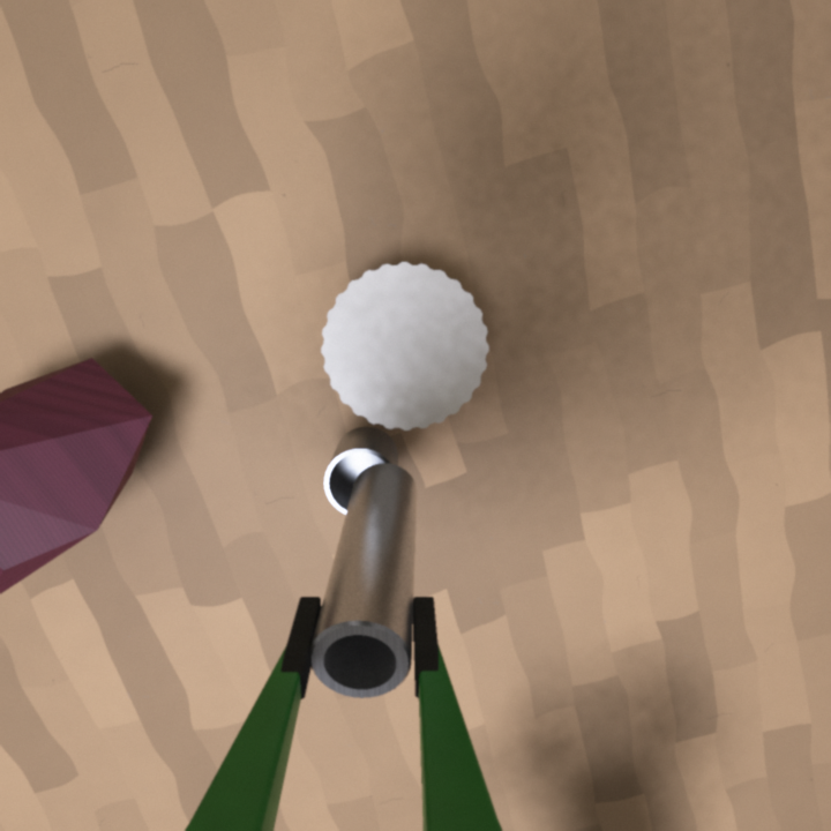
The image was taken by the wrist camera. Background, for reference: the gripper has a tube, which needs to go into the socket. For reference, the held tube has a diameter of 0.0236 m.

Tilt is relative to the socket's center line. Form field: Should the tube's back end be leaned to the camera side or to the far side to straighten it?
The back end should be leaned 9° to the camera side.
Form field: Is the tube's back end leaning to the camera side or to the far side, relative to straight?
The back end leans 9° to the far side.
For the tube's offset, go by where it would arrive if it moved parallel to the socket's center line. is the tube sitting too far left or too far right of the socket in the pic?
too far right
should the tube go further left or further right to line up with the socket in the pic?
further left
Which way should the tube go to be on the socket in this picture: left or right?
left
